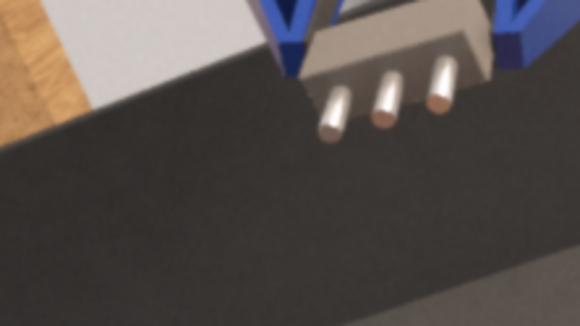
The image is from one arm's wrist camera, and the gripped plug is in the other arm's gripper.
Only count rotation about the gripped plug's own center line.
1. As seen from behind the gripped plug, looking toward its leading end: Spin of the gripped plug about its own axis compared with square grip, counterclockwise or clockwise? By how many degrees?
16° clockwise
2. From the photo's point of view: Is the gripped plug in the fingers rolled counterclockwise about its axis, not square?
Yes
